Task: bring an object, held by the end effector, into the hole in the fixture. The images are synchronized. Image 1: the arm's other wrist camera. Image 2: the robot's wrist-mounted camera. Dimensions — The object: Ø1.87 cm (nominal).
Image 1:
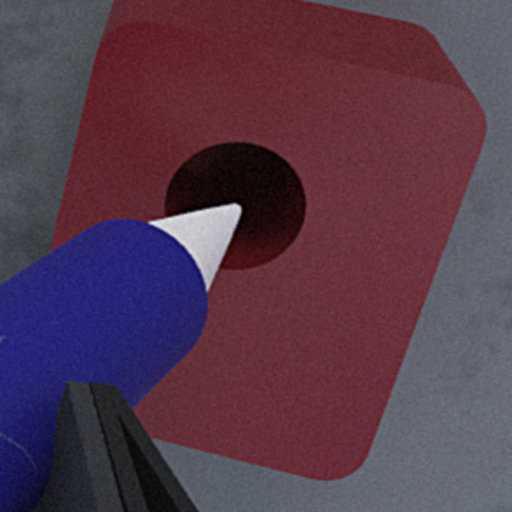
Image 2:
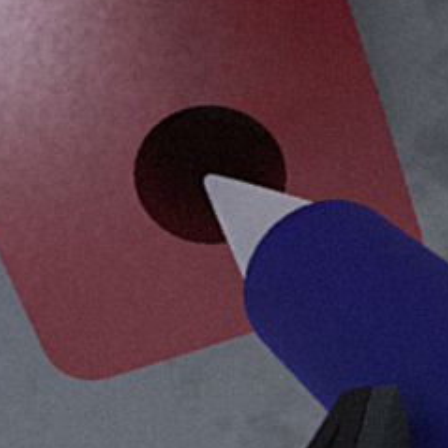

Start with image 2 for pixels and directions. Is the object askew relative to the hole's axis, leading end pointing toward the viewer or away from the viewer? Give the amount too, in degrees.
Away, 6 degrees
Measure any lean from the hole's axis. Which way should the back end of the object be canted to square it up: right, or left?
It should be canted left.
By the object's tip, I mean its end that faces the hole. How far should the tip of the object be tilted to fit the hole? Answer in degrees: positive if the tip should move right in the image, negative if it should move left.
+17°
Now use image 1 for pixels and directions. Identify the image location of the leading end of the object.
(235, 210)
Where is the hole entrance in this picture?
(234, 207)
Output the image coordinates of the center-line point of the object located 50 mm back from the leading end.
(105, 315)
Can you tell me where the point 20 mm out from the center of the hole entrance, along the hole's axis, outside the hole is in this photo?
(236, 259)
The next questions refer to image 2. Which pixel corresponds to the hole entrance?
(211, 176)
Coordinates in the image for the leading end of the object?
(211, 181)
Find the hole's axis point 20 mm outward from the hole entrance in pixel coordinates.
(208, 233)
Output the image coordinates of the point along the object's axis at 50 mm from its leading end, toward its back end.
(353, 305)
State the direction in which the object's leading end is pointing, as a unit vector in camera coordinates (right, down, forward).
[-0.52, -0.29, 0.81]
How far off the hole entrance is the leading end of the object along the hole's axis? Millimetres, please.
1.7 mm
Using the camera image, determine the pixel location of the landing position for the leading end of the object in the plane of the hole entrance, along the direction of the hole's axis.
(211, 176)
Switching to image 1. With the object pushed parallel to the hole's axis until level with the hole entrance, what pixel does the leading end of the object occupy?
(234, 206)
